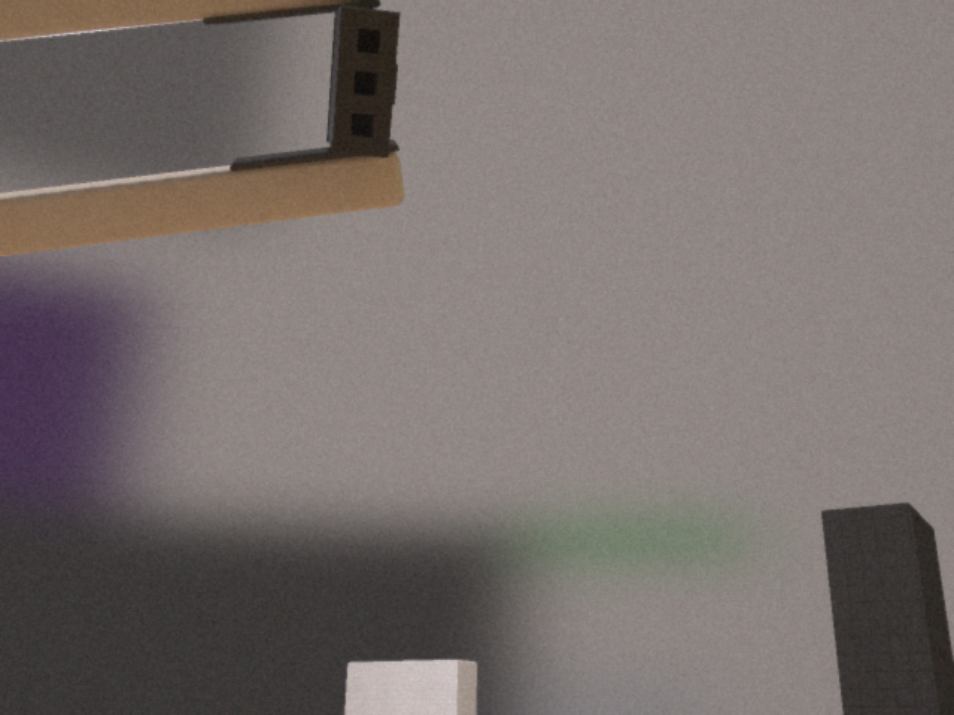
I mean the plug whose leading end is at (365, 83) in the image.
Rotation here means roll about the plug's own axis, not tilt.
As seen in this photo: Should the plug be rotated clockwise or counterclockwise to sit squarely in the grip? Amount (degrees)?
Counterclockwise, 12.3°

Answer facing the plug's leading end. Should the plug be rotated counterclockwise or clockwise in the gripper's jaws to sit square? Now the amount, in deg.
Counterclockwise, 12.3°
